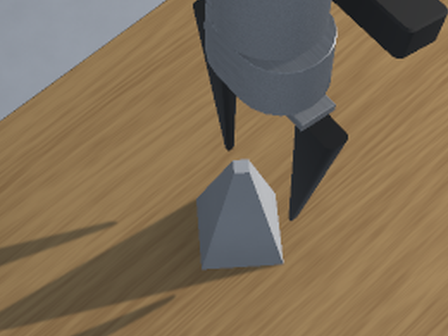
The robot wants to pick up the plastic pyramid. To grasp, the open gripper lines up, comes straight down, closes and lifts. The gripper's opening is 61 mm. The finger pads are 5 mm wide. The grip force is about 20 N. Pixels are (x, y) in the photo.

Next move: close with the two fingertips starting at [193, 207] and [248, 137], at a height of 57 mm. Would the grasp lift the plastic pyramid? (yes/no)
no
